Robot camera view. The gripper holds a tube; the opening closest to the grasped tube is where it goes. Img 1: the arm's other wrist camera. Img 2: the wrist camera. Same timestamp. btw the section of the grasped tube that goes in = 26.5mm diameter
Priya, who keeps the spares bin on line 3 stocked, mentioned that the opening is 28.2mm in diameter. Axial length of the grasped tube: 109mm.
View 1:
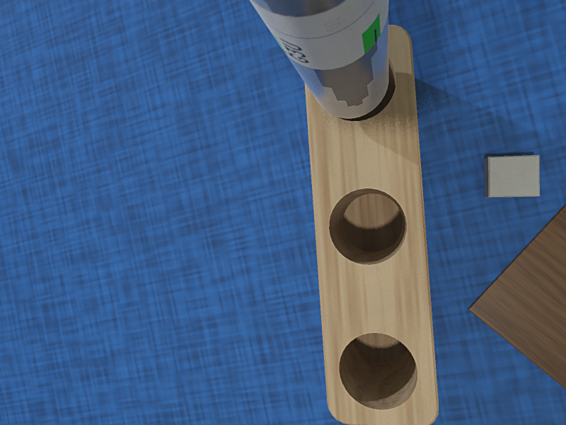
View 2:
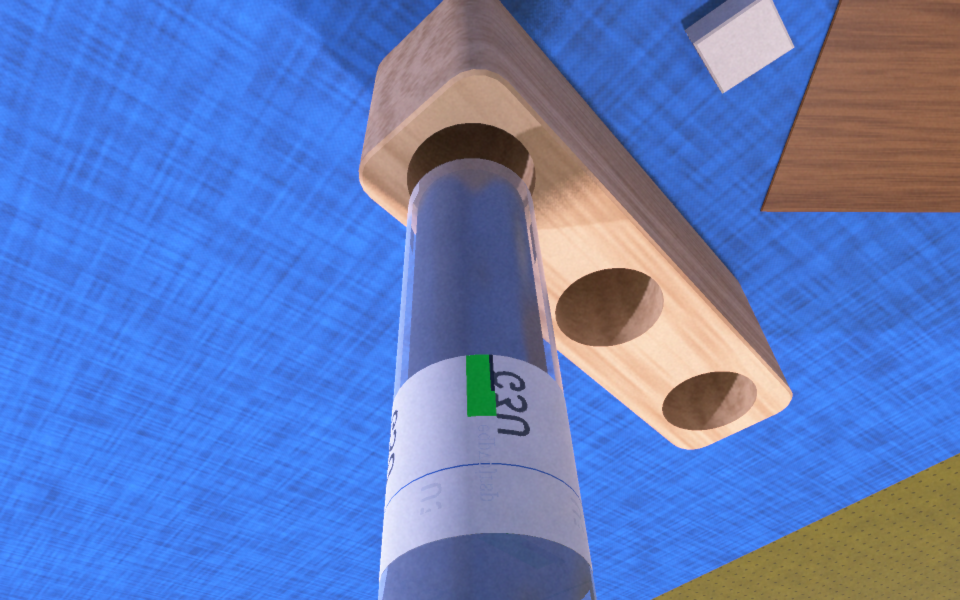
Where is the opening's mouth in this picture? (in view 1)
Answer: [356, 83]

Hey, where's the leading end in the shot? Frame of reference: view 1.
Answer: [350, 81]

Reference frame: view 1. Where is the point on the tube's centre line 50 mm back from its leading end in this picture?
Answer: [331, 18]

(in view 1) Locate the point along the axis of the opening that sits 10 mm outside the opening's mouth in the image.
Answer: [354, 74]

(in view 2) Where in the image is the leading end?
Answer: [470, 210]

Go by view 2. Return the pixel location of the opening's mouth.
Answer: [471, 181]

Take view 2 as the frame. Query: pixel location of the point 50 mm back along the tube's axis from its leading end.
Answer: [478, 393]

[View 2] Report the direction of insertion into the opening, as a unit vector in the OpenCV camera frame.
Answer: [-0.03, -0.68, 0.73]

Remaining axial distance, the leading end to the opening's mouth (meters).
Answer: 0.0076 m

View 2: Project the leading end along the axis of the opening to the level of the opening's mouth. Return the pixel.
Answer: [470, 190]

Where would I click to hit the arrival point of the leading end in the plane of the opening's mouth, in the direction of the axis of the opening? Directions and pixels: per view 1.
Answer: [352, 87]

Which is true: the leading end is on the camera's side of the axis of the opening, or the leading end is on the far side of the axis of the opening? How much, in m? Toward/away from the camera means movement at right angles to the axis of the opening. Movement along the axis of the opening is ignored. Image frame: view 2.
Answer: Far side, 0.0023 m

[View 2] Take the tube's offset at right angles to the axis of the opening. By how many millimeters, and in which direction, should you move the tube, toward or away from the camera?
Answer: 2.3 mm toward the camera
